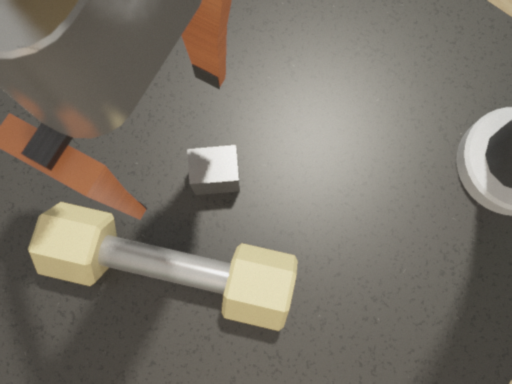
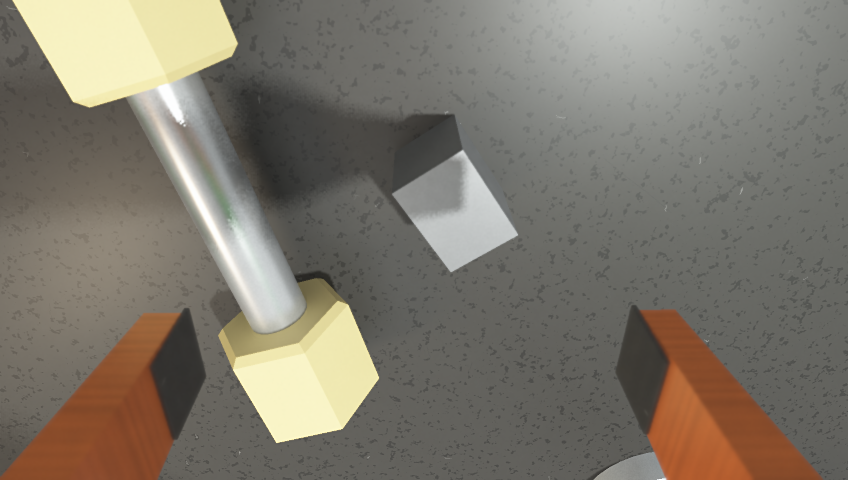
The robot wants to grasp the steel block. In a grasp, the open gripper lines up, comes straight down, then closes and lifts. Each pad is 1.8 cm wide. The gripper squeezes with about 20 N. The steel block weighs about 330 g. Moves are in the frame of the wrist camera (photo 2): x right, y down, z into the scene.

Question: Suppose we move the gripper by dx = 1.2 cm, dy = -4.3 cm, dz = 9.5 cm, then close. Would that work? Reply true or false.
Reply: true

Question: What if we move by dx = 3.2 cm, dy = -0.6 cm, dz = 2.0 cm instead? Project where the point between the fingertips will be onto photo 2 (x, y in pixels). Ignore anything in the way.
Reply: (544, 300)

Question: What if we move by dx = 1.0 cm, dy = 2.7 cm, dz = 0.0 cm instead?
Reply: (459, 474)

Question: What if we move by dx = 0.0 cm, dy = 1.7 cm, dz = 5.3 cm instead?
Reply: (414, 364)

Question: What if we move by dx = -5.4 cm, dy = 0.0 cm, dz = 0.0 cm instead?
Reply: (148, 341)
